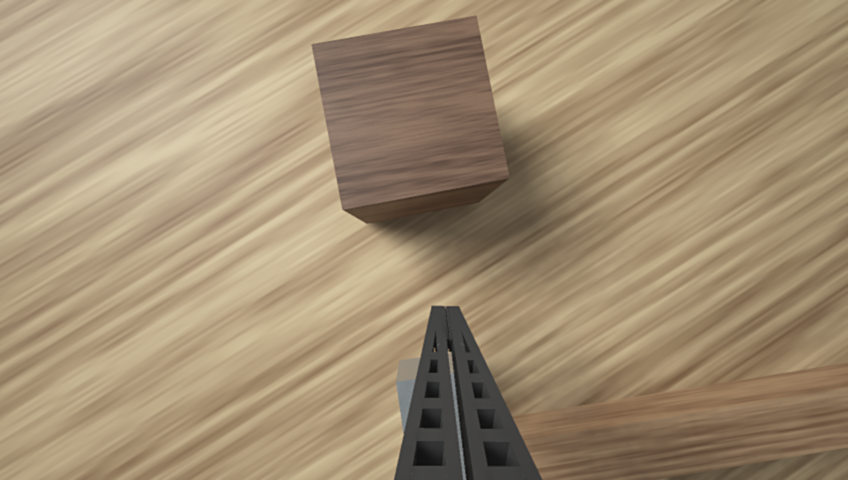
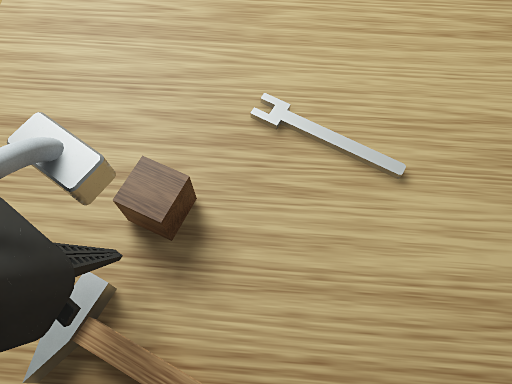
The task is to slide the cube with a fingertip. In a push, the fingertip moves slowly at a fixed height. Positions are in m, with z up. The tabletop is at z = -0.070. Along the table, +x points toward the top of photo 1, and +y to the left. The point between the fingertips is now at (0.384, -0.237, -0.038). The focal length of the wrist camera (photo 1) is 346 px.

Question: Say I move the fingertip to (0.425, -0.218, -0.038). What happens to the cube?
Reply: It slides, and turns clockwise by about 10° (seen from above).

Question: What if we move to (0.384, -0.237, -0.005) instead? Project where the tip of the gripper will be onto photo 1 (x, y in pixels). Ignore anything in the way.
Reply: (455, 335)
